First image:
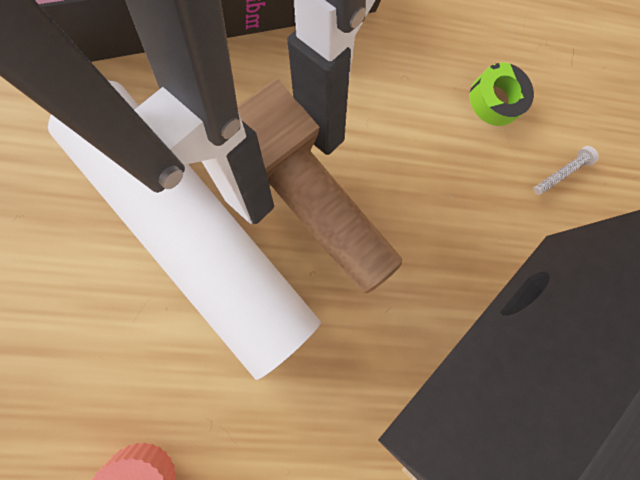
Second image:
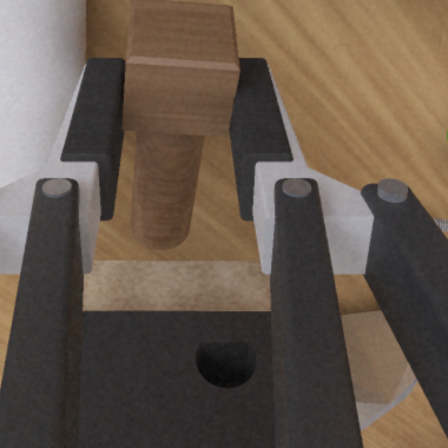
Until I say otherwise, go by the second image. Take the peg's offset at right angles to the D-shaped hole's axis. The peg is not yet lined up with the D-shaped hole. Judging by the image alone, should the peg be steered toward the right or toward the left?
Toward the right
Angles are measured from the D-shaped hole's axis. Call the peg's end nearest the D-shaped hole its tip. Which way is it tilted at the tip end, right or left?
left
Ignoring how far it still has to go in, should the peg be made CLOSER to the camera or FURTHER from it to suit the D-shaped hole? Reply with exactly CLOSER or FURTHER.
CLOSER
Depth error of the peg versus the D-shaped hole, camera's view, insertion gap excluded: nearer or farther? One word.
farther
